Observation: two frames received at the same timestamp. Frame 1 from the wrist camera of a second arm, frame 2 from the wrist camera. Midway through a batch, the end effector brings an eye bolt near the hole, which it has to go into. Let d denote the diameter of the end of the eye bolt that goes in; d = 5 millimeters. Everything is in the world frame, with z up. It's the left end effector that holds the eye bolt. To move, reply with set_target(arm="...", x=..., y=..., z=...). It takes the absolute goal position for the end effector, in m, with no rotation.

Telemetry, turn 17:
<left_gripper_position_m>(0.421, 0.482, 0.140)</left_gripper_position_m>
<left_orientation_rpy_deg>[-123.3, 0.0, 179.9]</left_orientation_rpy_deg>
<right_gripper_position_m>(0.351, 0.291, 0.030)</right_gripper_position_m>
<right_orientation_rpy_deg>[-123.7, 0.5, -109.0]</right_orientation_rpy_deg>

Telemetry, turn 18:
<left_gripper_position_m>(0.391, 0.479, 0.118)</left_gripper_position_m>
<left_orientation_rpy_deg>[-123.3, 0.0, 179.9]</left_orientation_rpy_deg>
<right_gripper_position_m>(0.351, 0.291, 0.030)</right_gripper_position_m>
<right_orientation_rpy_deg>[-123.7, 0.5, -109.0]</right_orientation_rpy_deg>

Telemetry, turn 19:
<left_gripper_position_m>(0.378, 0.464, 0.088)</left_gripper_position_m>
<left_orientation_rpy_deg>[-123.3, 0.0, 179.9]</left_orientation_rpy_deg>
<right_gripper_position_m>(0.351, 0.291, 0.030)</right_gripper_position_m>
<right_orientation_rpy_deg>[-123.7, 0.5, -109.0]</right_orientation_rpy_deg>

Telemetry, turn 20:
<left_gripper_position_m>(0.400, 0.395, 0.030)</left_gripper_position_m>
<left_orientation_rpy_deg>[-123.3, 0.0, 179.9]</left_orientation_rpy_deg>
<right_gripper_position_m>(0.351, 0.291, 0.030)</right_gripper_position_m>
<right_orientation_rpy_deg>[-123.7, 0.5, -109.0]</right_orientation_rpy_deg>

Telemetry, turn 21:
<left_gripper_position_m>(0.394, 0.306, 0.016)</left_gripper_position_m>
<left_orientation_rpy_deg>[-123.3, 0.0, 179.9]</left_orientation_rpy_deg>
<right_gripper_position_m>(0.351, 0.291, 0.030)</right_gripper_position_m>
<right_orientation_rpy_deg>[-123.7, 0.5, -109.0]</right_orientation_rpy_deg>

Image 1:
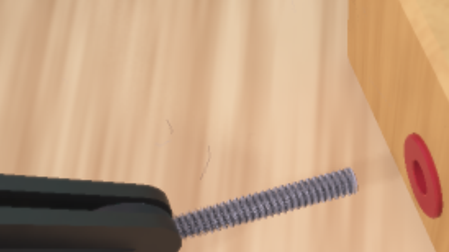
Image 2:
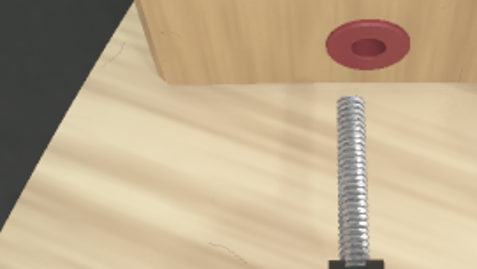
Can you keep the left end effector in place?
set_target(arm="left", x=0.394, y=0.306, z=0.016)

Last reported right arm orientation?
[-123.7, 0.5, -109.0]
